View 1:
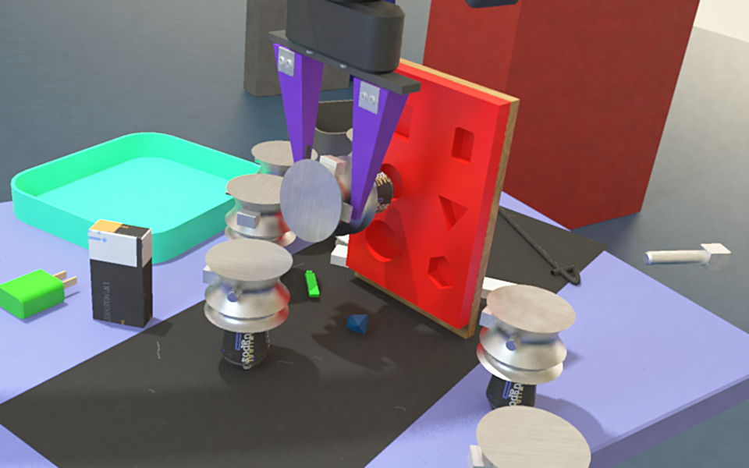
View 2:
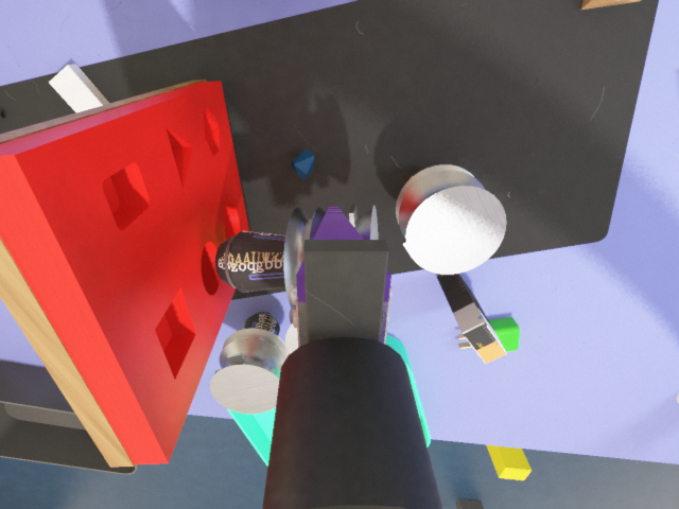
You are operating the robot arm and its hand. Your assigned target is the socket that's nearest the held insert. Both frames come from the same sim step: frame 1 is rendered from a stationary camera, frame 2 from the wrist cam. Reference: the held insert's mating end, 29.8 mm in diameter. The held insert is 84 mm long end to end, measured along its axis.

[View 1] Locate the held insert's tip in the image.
(383, 189)

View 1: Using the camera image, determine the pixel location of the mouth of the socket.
(388, 182)

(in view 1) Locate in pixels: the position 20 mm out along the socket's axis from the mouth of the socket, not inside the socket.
(370, 187)

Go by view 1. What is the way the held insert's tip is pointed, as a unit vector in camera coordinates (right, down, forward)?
[0.61, -0.13, 0.78]

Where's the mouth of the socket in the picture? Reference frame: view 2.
(211, 268)

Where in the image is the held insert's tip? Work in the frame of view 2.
(224, 261)

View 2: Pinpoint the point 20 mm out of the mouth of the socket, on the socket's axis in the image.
(246, 266)

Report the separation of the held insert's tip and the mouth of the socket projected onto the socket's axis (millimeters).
6.6 mm

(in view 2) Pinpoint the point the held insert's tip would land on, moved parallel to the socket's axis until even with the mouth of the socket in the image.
(213, 262)

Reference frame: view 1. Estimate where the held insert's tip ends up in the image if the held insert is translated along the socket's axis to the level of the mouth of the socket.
(389, 187)

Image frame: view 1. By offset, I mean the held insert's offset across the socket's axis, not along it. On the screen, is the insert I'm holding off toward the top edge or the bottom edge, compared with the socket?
bottom

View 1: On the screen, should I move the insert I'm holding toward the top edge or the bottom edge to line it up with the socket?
top

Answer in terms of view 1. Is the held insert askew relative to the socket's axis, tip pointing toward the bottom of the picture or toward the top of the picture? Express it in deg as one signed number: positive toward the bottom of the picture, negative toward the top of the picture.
6

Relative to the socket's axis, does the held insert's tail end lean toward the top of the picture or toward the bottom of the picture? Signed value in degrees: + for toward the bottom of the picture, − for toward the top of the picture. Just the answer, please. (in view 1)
-6

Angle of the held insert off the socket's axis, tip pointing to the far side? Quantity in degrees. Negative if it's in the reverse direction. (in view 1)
8

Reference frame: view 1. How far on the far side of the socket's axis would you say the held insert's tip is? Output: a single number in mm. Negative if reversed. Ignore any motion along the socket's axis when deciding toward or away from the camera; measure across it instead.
1.3

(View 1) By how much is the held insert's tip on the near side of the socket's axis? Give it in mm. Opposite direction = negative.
-1.3

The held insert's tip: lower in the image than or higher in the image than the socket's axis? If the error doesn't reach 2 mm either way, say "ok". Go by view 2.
higher
